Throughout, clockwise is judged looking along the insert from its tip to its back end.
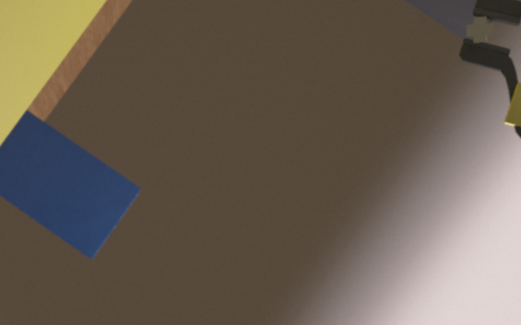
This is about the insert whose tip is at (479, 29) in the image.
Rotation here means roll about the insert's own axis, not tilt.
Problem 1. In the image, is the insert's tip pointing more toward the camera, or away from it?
Toward

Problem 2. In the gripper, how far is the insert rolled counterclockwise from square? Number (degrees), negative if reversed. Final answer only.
17
